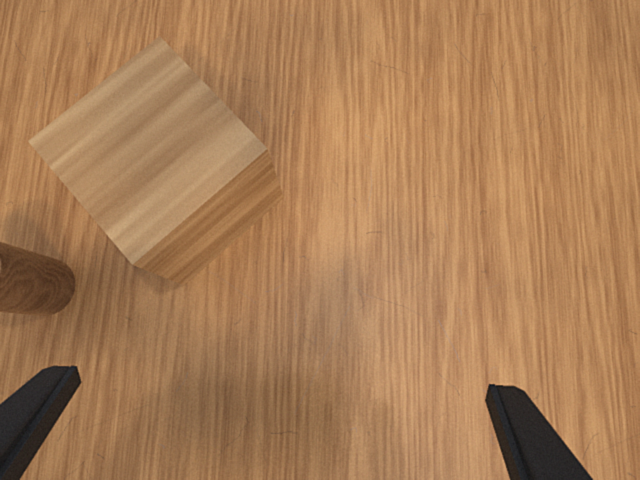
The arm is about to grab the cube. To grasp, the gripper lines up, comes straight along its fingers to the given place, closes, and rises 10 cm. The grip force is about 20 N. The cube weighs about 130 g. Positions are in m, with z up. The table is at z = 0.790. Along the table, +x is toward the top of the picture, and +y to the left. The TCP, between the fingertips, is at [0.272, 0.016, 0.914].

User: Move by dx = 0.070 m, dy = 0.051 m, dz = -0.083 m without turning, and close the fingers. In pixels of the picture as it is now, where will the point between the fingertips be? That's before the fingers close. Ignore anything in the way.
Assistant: [172, 176]

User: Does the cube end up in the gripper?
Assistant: No.

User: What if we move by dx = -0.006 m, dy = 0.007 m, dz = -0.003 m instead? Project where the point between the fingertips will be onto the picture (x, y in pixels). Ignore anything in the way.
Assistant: [243, 413]

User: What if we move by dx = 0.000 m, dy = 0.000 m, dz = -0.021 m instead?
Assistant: [289, 375]

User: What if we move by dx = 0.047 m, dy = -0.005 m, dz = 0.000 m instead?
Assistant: [309, 150]

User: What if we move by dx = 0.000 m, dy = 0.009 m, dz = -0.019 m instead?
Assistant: [249, 376]
